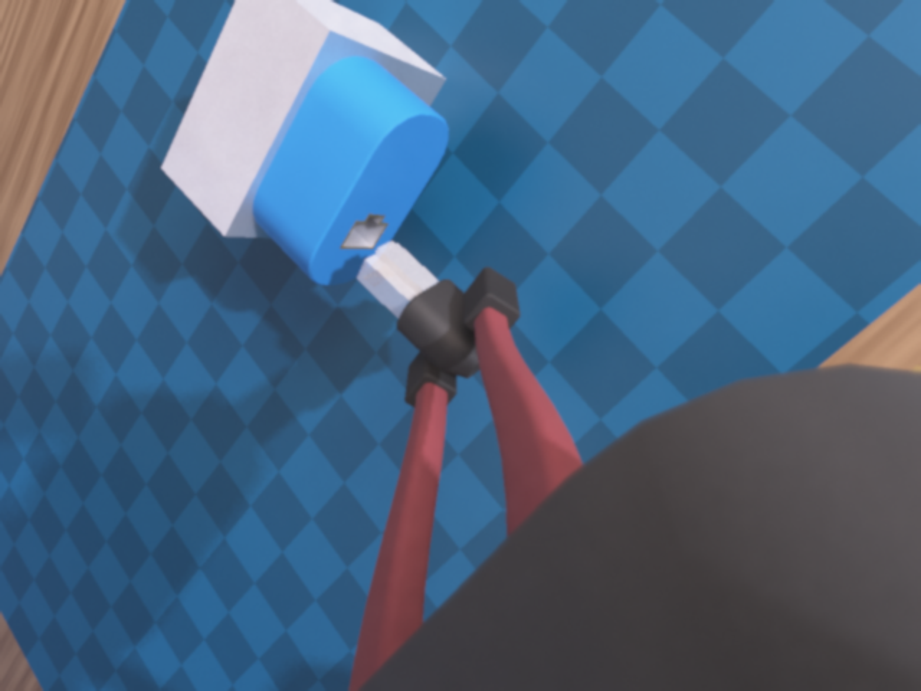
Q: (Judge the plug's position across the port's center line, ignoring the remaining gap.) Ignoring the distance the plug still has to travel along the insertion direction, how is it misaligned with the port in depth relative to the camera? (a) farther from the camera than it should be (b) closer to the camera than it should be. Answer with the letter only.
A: b
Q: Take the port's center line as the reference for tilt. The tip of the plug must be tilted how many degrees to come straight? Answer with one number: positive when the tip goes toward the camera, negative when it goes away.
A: -8°
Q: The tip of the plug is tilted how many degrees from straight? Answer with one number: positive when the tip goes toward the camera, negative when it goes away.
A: +8°
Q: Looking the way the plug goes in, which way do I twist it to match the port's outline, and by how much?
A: Clockwise, 20°
